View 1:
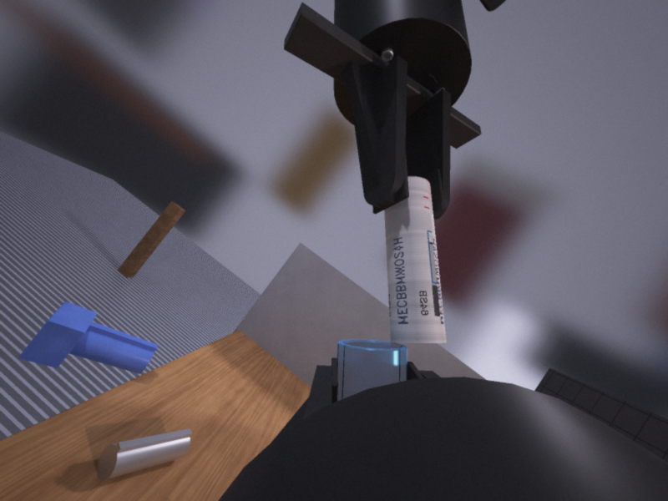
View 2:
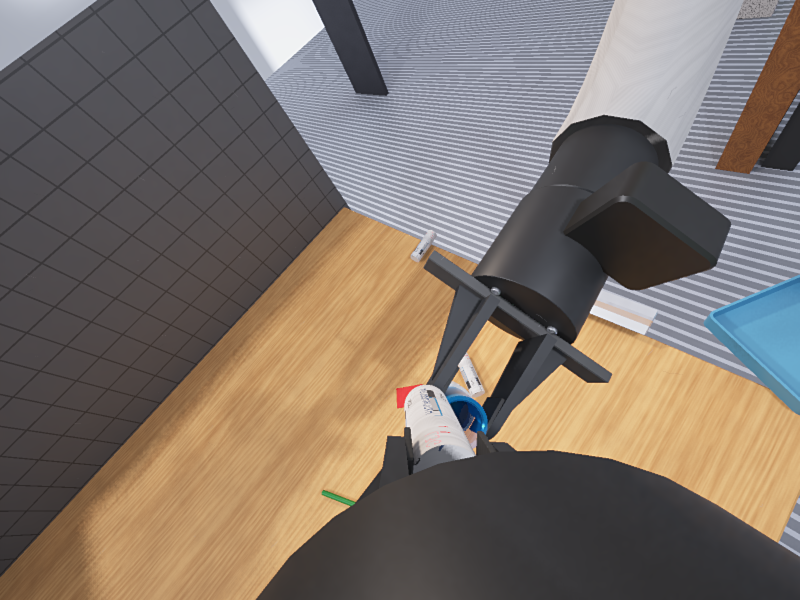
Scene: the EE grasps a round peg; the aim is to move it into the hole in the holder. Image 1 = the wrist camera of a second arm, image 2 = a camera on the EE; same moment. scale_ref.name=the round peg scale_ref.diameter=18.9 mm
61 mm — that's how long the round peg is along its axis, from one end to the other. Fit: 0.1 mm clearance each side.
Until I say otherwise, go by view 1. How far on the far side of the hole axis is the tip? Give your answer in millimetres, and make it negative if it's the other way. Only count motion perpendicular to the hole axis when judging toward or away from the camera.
6.5
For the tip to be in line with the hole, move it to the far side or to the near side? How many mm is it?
6.5 mm to the near side
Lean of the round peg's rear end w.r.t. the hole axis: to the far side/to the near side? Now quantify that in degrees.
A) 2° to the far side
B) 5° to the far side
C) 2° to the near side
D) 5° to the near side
B
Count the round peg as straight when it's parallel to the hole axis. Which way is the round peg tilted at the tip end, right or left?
Right
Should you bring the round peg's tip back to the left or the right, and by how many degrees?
The left, 4°
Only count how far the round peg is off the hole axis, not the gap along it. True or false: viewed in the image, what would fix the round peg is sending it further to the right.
False
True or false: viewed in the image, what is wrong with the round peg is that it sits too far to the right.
True
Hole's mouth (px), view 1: (371, 343)
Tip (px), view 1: (417, 341)
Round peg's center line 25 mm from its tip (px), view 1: (412, 272)
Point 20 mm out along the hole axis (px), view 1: (373, 285)
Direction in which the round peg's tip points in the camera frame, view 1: [-0.01, 0.96, -0.28]
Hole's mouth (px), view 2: (460, 423)
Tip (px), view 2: (426, 406)
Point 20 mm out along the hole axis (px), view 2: (472, 437)
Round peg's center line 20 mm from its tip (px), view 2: (430, 423)
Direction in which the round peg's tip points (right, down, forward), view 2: [-0.01, 0.01, 1.00]
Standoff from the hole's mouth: 1.1 mm
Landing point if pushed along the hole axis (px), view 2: (425, 406)
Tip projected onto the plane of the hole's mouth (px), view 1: (417, 345)
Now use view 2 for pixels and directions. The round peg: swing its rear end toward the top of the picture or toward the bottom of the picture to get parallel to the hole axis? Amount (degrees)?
6° up
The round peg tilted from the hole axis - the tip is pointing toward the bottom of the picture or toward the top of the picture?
Up
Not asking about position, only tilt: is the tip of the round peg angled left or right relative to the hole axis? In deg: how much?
1° right
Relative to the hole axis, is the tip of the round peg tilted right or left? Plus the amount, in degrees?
1° right
